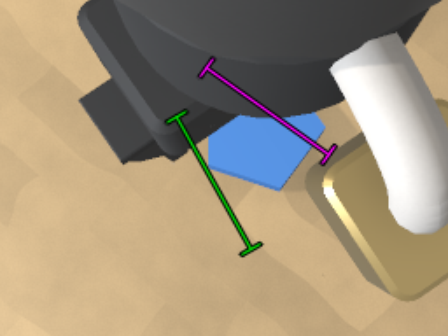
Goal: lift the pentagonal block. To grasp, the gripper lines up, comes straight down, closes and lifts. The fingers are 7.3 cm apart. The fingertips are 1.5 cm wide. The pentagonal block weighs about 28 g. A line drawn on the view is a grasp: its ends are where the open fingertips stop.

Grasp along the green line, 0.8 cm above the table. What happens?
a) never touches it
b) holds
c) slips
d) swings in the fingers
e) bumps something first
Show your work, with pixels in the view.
Open fingertips: [176, 117] and [251, 249]
Way in: clear.
The fingers overlap it by 0.6 cm from their tips.
They meet a corner or a slope.
That's too steep for friction to hold.
Answer: c
